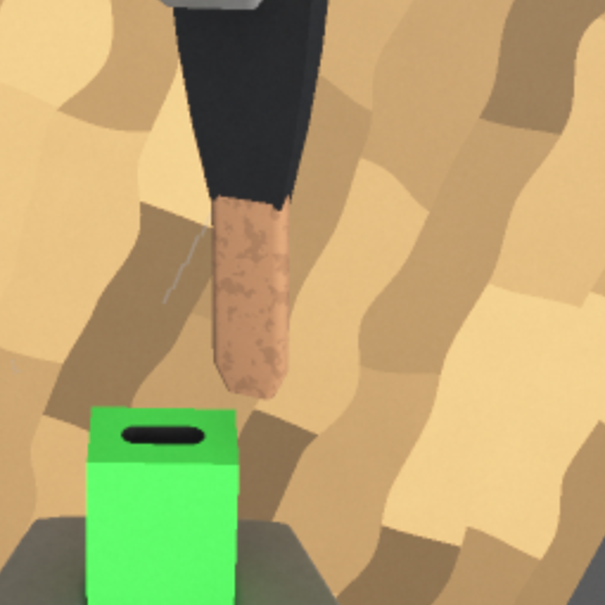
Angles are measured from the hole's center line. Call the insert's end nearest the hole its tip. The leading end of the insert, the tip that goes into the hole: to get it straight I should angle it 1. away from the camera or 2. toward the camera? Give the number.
1
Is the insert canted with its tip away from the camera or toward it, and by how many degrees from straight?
Tip toward the camera, 6°
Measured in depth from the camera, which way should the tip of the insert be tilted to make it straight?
Away from the camera
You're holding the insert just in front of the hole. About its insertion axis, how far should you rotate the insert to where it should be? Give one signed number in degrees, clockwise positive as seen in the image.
-27°
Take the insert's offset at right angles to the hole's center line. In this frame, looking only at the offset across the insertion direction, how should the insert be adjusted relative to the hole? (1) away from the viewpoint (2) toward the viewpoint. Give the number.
1
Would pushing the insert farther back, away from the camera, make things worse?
No
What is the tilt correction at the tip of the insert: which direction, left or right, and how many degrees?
Left, 2°
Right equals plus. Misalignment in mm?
5 mm
